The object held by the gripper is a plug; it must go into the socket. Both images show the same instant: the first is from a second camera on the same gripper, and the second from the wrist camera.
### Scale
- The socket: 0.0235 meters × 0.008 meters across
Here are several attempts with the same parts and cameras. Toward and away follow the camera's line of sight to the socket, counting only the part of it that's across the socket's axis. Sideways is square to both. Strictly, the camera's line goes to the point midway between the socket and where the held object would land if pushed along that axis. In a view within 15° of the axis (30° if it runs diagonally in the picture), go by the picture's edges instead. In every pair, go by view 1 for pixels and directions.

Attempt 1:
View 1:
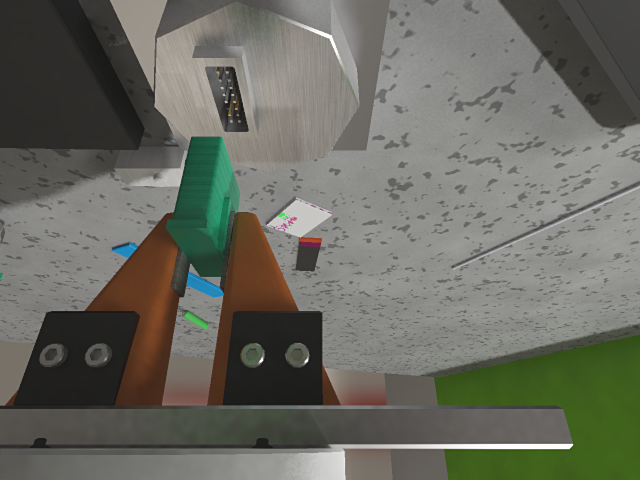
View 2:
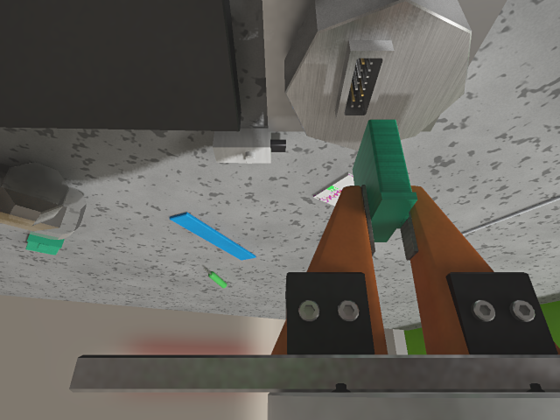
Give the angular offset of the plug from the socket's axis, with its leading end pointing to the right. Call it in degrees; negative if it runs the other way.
0
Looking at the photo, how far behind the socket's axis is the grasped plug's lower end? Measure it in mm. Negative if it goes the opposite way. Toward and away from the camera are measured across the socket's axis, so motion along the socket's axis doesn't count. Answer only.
0.0
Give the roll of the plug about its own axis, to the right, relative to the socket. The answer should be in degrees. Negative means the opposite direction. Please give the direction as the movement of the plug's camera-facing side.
0
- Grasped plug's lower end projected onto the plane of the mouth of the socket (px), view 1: [229, 102]
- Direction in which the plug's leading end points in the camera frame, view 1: [0.01, -0.88, 0.48]
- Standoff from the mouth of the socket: 24.2 mm

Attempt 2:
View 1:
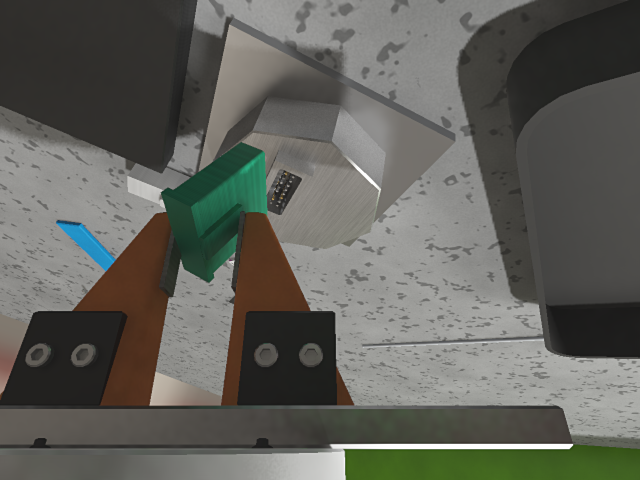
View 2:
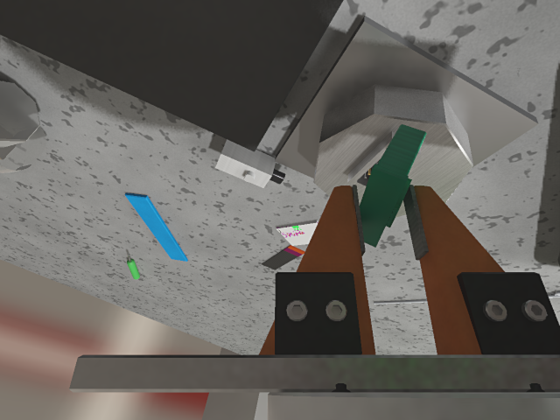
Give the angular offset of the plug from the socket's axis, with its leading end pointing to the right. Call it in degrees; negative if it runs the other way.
21
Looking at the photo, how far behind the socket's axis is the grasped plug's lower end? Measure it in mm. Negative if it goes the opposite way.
-22.4
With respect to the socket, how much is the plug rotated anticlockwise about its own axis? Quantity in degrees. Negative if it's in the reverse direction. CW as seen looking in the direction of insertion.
23
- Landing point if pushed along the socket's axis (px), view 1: [272, 139]
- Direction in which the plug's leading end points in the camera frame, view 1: [0.49, -0.61, 0.63]
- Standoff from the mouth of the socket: 17.8 mm

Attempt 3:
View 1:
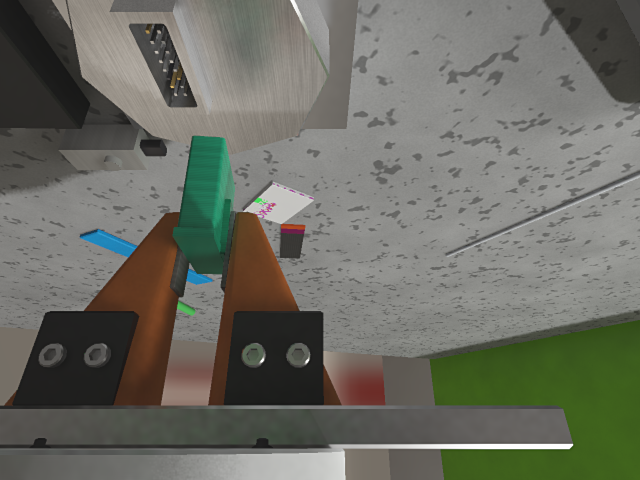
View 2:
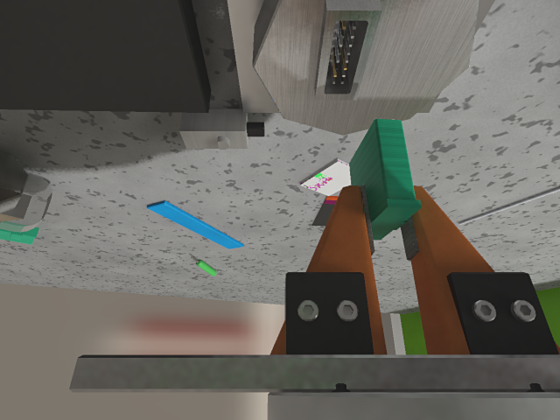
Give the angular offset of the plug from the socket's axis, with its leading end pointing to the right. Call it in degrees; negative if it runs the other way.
-1
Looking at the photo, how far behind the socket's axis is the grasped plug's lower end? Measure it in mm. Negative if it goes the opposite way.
9.8
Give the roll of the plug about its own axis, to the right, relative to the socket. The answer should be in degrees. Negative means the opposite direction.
6
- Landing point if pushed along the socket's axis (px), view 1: [222, 116]
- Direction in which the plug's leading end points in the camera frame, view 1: [0.00, -0.92, 0.39]
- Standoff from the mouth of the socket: 16.0 mm

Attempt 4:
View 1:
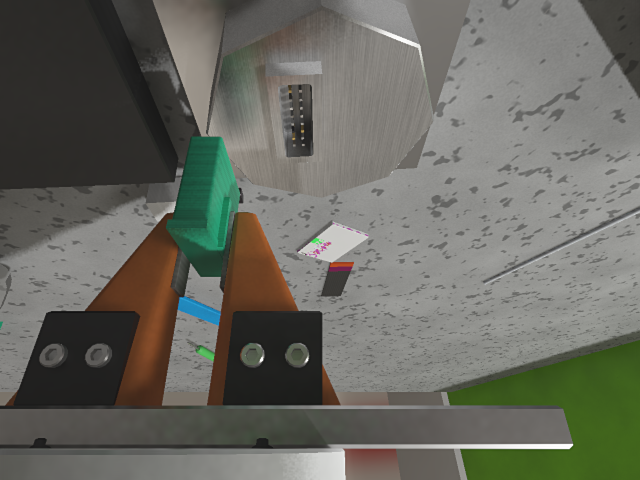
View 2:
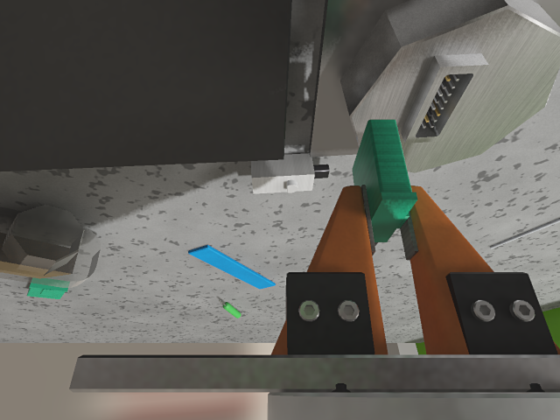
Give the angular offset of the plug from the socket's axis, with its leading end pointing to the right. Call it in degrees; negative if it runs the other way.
4
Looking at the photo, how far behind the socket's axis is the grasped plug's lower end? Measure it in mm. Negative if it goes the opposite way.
9.2
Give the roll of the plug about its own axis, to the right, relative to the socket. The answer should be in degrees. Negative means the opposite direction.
0
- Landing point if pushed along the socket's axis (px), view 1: [219, 145]
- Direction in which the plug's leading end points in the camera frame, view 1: [0.00, -0.88, 0.48]
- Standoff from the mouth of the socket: 7.8 mm
